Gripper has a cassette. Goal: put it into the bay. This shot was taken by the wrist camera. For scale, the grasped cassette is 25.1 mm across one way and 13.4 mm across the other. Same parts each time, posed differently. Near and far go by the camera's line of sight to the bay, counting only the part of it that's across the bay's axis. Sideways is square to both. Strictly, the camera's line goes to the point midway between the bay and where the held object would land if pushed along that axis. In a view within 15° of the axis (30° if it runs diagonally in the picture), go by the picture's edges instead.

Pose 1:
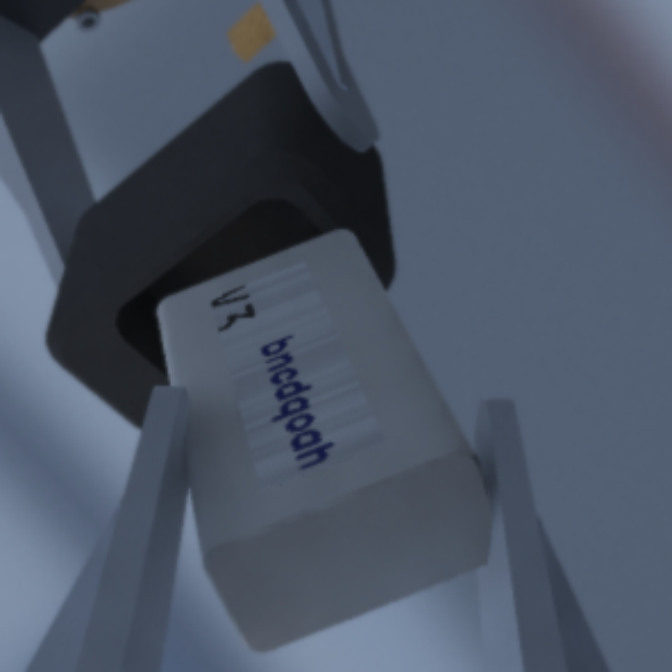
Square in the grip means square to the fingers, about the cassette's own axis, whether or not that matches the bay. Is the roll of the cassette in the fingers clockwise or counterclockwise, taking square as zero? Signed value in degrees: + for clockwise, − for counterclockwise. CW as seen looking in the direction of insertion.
-20.3

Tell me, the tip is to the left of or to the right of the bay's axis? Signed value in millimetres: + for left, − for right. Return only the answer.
-4.3

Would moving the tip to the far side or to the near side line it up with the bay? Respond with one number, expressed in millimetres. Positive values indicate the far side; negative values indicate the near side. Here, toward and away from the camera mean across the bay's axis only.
2.7

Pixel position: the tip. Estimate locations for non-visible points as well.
(270, 309)

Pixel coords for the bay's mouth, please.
(235, 302)

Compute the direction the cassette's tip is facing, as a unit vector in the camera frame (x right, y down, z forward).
[-0.22, -0.53, 0.82]

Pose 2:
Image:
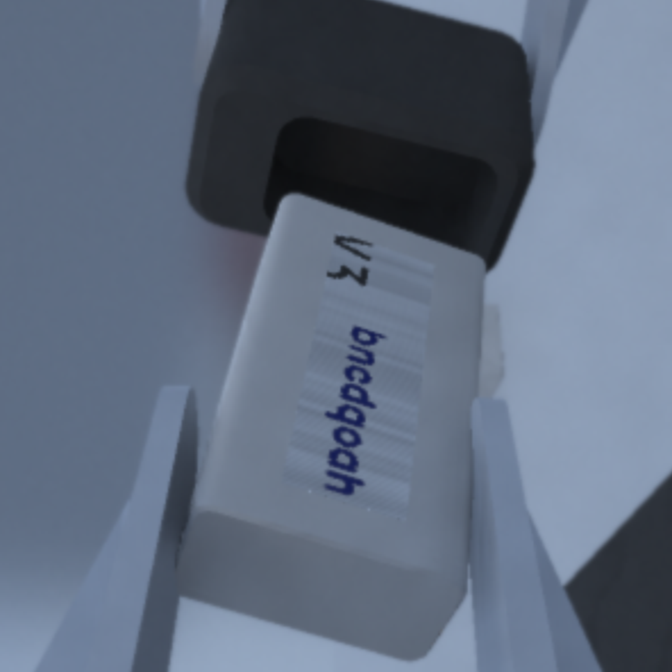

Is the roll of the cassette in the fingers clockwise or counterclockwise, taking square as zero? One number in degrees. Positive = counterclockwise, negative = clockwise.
-15.9

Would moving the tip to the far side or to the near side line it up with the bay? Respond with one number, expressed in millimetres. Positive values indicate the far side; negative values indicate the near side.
2.6

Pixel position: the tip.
(371, 267)

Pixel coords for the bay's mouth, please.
(379, 195)

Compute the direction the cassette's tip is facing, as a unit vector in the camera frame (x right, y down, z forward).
[0.11, -0.69, 0.71]

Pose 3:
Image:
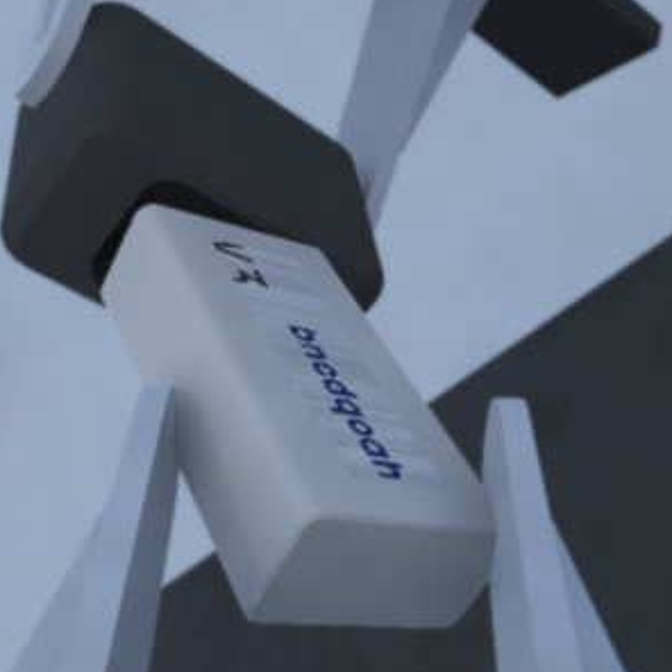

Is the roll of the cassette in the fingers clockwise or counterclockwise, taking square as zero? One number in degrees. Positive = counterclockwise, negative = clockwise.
-28.6

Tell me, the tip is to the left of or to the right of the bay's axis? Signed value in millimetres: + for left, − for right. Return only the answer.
0.8

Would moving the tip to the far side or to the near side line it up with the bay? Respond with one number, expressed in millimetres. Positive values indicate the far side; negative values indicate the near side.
3.9

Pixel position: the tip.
(215, 273)

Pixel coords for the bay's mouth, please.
(222, 282)

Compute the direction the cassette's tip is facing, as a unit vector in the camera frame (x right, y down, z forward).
[-0.40, -0.65, 0.64]

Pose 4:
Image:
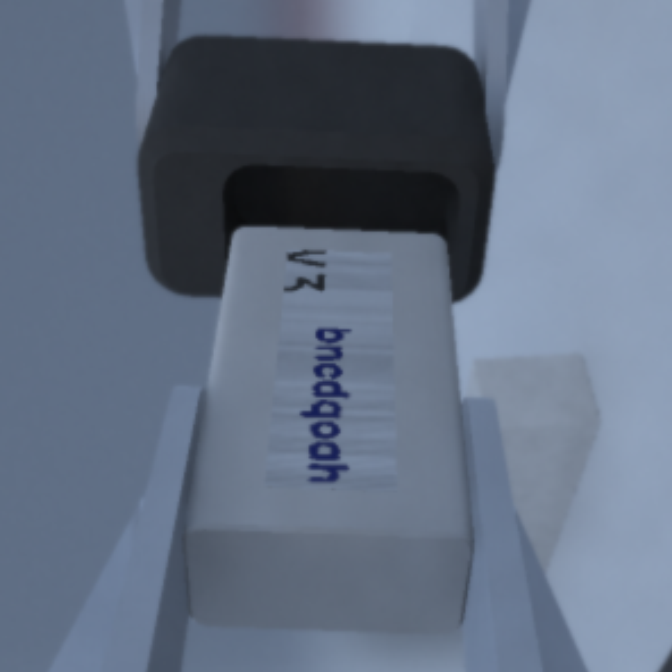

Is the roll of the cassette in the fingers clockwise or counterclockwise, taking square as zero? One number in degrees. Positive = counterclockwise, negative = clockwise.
0.0

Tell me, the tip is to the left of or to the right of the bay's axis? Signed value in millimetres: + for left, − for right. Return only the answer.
0.0

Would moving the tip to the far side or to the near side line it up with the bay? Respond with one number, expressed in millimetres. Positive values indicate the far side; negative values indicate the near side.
0.0

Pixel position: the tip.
(338, 277)

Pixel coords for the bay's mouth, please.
(340, 231)

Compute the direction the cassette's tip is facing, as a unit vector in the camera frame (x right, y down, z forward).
[0.01, -0.66, 0.75]

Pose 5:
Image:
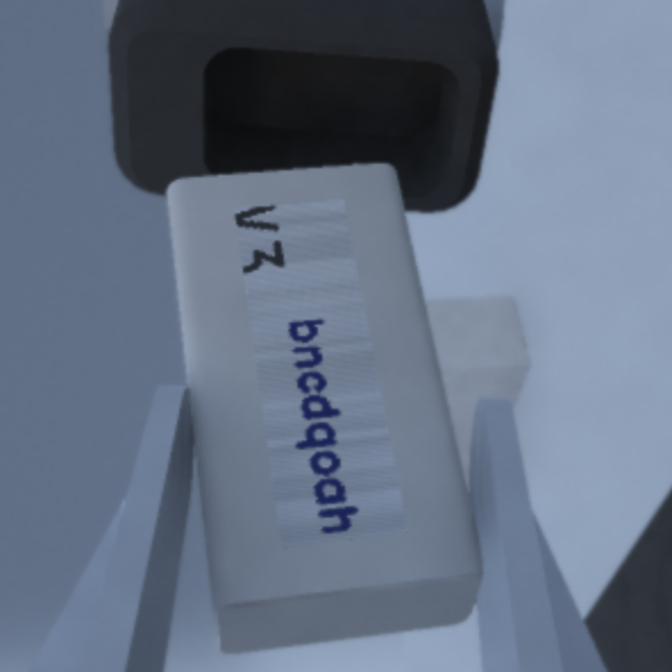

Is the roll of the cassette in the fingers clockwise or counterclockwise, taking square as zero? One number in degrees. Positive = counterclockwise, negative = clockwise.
-2.1

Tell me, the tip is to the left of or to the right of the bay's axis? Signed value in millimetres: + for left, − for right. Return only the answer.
5.4

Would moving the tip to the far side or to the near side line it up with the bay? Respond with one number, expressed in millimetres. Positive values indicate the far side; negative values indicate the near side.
-4.6

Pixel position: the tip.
(282, 208)

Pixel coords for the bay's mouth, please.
(329, 126)

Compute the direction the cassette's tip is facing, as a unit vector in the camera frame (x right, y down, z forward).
[-0.16, -0.88, 0.45]

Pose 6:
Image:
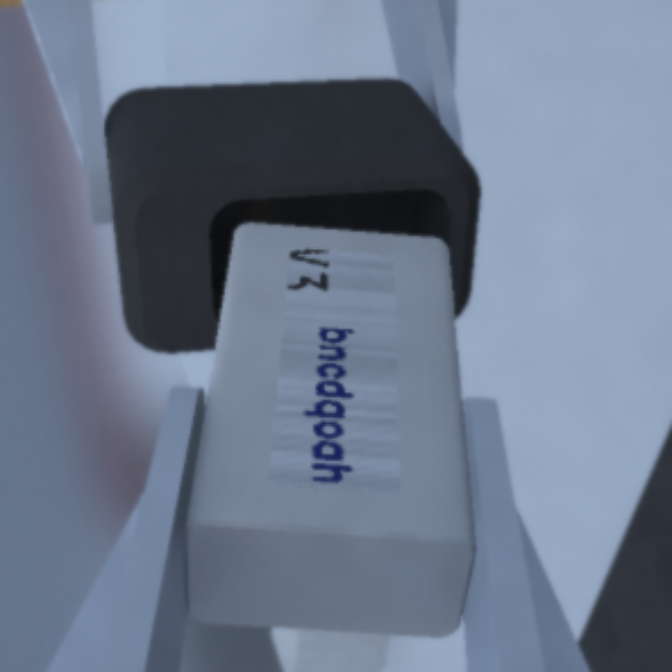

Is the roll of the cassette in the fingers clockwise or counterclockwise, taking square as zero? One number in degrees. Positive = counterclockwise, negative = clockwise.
-2.7

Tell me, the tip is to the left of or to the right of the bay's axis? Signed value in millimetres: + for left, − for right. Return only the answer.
-0.1

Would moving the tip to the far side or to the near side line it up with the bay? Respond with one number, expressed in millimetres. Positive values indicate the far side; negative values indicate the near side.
-0.4

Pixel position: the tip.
(338, 277)

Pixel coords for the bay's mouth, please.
(331, 262)

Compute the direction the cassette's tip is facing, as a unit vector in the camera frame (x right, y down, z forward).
[0.01, -0.66, 0.75]

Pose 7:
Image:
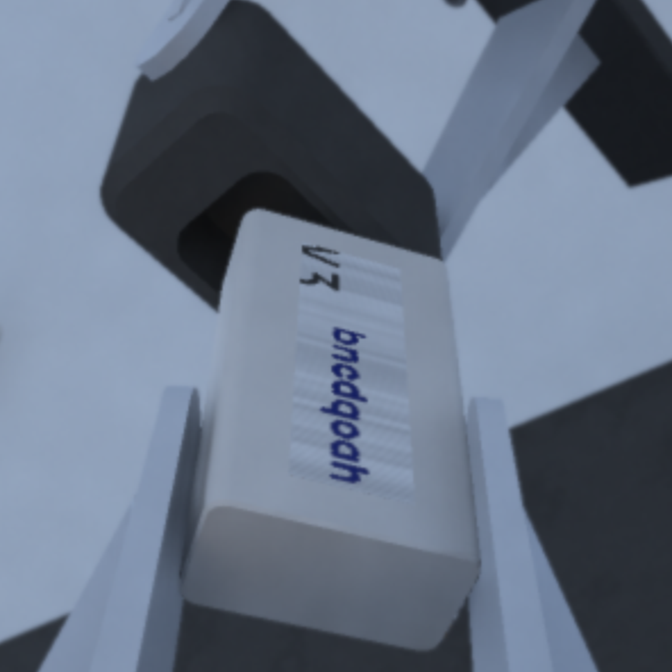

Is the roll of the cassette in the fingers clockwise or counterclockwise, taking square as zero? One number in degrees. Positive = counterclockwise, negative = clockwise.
-15.7

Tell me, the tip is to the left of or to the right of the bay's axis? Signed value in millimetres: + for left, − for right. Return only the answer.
-4.7

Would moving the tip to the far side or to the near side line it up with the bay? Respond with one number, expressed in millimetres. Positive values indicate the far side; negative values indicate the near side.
4.8

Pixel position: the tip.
(334, 280)

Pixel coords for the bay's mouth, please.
(296, 279)

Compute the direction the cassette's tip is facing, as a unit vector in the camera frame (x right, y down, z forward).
[0.00, -0.65, 0.76]

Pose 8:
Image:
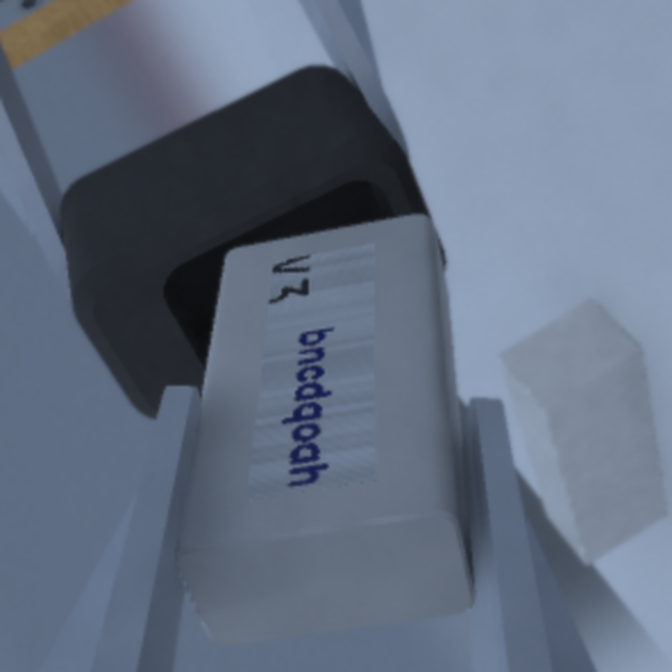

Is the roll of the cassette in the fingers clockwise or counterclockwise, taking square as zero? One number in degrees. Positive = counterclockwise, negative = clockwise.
14.9

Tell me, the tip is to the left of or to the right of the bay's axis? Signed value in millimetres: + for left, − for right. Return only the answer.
-5.2

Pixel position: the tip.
(338, 277)

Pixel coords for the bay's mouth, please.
(292, 282)

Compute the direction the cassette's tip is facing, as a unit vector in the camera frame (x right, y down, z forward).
[0.01, -0.66, 0.75]
